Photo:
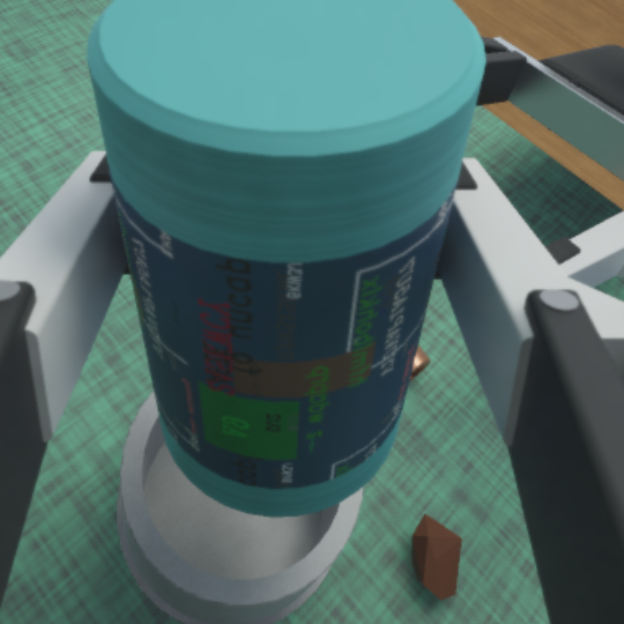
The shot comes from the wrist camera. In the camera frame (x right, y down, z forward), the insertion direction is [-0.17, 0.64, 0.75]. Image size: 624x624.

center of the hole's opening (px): (245, 463)
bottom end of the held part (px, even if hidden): (280, 398)
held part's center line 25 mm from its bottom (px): (282, 335)
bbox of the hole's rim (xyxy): [142, 367, 344, 578]
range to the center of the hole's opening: 21.6 cm
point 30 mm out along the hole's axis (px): (258, 426)
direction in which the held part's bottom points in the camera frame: [-0.03, 0.76, 0.65]
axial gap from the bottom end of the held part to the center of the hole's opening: 4.9 cm
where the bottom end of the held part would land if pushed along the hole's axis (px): (256, 463)
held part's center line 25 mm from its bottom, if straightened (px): (298, 352)
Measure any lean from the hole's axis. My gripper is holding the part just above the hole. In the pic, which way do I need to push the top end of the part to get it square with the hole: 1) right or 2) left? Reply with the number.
1
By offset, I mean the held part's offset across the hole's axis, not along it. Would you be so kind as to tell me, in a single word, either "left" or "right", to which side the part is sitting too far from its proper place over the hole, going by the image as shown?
right
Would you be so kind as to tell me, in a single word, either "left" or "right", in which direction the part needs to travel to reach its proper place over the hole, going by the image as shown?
left
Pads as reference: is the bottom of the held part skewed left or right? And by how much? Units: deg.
0°
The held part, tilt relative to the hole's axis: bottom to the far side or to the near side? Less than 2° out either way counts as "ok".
near side
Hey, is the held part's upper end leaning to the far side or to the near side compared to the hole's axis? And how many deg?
far side, 6°
